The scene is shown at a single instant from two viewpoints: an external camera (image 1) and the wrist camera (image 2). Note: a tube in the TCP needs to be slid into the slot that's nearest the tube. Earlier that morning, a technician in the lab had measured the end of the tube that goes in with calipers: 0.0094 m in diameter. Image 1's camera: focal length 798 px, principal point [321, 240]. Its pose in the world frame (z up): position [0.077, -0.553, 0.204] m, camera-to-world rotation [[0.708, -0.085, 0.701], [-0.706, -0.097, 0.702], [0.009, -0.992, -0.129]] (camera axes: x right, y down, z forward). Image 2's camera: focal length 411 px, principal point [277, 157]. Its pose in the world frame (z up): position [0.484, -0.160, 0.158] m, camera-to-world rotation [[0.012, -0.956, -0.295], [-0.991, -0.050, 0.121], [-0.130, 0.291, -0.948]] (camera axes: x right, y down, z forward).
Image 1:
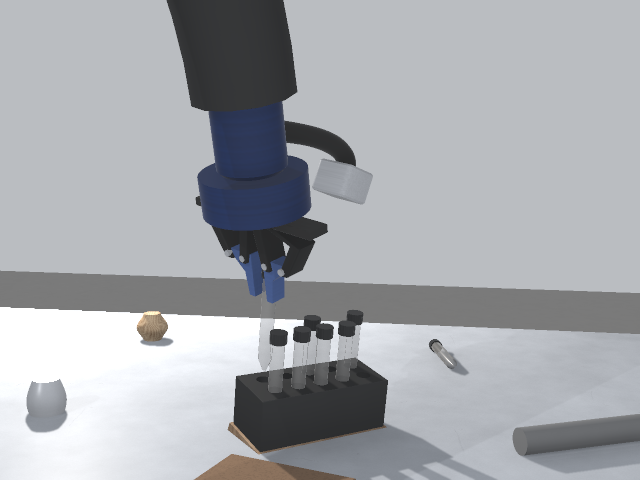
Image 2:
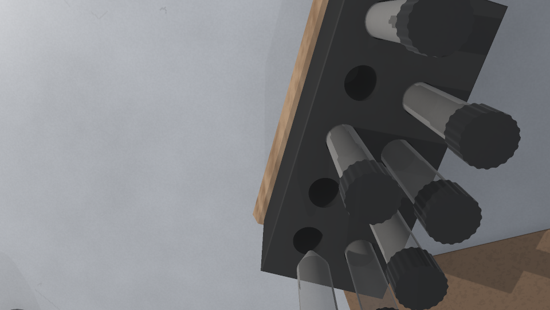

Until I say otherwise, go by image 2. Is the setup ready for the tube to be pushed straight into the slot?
Yes. It's lined up and straight, so guide it straight in.
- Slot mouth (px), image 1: [263, 379]
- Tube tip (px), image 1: [264, 370]
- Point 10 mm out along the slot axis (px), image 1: [264, 365]
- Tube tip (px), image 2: [310, 253]
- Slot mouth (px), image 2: [308, 240]
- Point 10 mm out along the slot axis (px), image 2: [310, 258]
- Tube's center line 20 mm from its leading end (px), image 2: [316, 295]
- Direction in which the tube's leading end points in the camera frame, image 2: [0.00, -0.32, 0.95]
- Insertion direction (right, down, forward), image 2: [0.00, -0.33, 0.94]
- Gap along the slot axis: 7.1 mm
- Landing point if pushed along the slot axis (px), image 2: [309, 241]
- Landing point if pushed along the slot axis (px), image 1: [263, 379]
